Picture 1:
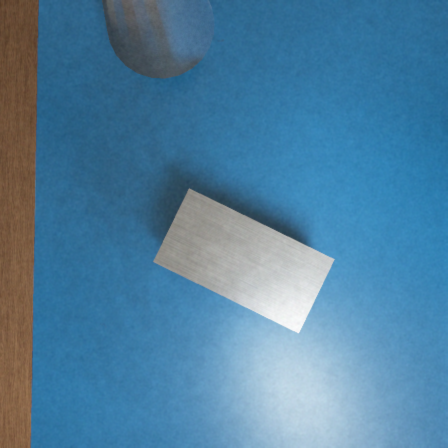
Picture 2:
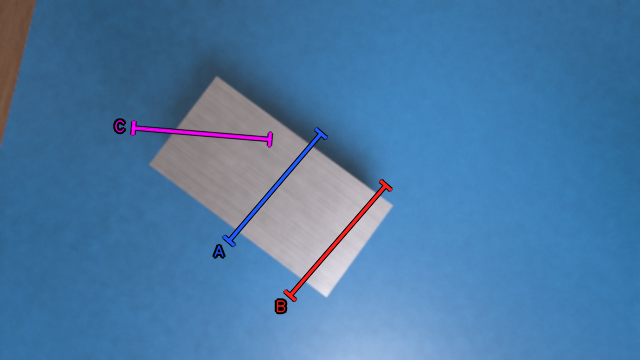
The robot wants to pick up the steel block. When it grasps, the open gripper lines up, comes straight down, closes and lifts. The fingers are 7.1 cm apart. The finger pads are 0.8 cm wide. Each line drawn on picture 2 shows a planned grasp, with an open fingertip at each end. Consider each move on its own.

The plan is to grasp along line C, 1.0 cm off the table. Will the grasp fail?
Yes

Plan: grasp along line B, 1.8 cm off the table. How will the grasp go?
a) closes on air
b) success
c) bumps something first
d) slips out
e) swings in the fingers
e
